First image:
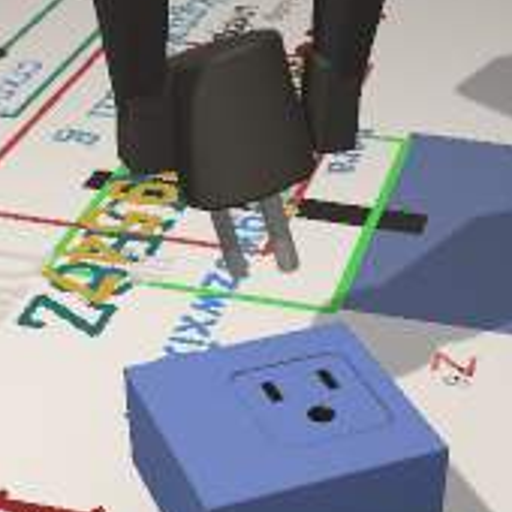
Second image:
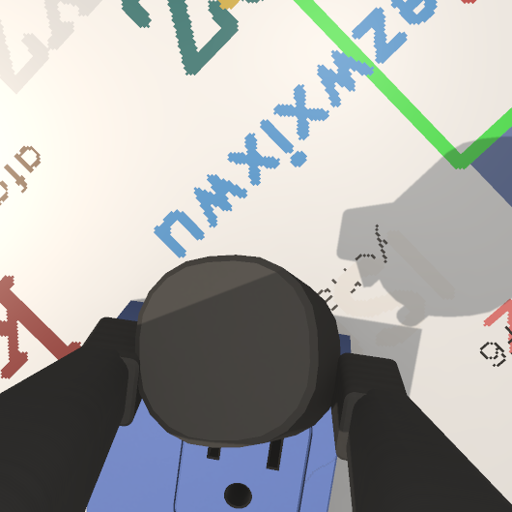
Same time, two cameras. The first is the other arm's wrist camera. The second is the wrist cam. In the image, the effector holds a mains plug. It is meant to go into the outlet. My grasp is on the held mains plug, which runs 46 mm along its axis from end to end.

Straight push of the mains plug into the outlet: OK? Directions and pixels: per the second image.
Not yet. Tilt the mains plug's tail end 11° right and 19° to the far side, pivoting on its leading end. Turn it 12° clockwise, as seen from its tail end. Move the mains plug 3.2 mm left and 30.3 mm to the far side. Then slide it straight in.
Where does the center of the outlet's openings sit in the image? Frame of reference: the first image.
(310, 398)
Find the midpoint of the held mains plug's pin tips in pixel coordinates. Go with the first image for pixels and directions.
(275, 267)
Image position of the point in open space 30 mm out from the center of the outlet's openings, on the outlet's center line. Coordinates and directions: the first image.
(313, 268)
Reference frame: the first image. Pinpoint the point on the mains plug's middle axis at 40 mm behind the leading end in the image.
(218, 77)
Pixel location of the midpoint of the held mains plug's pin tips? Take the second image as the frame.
(280, 360)
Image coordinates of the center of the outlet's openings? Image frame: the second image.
(241, 470)
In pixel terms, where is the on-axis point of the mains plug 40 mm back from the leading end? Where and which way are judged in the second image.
(231, 351)
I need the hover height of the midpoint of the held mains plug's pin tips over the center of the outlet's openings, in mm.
13.5 mm
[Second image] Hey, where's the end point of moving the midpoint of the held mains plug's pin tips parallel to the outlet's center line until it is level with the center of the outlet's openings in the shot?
(284, 339)
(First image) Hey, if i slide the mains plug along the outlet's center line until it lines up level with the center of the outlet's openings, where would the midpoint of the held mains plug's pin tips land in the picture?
(275, 321)
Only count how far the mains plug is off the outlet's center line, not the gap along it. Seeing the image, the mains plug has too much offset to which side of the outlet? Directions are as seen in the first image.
The left
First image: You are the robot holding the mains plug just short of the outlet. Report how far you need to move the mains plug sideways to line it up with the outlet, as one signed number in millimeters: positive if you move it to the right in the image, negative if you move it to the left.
+7.6 mm
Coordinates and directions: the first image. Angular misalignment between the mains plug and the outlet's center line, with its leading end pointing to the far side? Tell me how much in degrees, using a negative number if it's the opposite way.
-14
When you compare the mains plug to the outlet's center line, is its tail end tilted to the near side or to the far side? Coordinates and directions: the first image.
far side
